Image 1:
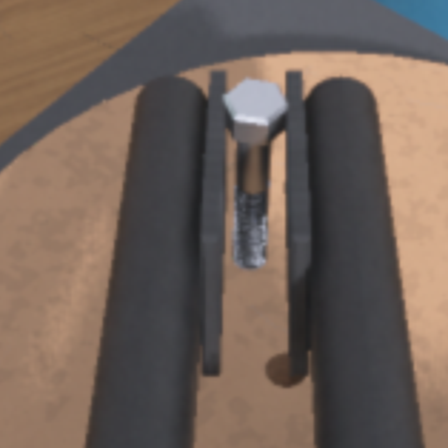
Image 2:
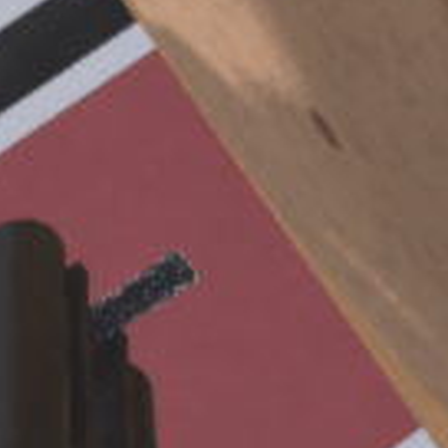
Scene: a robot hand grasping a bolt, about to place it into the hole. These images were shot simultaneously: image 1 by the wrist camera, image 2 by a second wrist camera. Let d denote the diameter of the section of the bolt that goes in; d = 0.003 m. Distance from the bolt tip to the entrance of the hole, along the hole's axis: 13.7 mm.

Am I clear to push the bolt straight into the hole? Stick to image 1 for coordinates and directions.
Not yet. Move the bolt 3.4 mm to the right and 1.5 mm nearer to the camera. Then guide it straight in.

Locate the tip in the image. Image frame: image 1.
(249, 257)

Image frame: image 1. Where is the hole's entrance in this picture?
(286, 370)

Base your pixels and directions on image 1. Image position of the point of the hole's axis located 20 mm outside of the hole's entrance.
(290, 223)

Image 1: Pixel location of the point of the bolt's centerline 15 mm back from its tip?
(254, 137)

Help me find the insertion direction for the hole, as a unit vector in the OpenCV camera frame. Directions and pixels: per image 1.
[0.00, 0.75, 0.66]

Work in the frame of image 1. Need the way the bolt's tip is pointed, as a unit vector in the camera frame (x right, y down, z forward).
[-0.02, 0.75, 0.66]

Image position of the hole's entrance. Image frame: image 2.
(325, 130)

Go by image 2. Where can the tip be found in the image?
(187, 263)

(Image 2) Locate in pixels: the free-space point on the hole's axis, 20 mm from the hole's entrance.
(103, 285)

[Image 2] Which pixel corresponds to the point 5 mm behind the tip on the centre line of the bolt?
(131, 301)

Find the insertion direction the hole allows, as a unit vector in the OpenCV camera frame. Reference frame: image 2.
[0.82, -0.55, 0.15]

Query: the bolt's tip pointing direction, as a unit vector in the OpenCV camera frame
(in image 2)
[0.83, -0.53, 0.16]

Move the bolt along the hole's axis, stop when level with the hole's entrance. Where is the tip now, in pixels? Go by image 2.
(336, 159)

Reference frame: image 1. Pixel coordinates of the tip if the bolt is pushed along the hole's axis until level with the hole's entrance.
(248, 355)

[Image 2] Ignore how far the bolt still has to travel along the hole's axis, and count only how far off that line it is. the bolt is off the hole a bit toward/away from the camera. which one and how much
away, 3.0 mm
